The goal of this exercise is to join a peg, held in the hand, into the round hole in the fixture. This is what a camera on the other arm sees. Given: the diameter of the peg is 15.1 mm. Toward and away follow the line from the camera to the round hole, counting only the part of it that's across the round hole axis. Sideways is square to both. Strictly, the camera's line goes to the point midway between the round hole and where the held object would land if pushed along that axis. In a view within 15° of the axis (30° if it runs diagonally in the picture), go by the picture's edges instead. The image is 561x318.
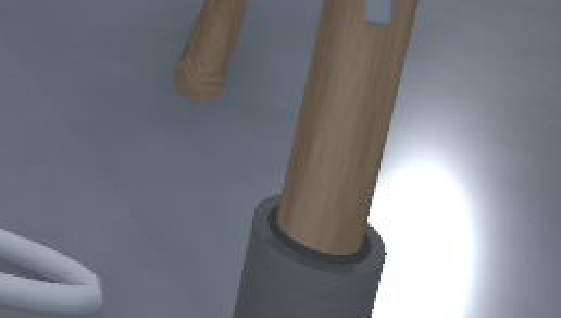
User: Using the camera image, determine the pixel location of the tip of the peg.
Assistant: (319, 229)

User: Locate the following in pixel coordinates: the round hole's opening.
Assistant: (319, 231)

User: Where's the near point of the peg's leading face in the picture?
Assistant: (314, 249)

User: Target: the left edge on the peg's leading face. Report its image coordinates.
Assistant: (277, 215)

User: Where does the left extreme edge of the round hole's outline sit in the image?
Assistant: (268, 214)

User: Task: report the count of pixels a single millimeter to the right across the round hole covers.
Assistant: 5.8

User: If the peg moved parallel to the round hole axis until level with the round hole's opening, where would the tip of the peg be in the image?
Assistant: (316, 240)

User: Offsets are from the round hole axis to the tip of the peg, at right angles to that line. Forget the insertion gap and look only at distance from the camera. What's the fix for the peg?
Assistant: Move it away from the camera.

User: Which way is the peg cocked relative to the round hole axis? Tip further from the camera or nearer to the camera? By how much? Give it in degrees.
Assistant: 4 deg nearer

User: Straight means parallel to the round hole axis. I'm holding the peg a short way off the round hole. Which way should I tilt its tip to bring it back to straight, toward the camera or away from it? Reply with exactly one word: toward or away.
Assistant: away
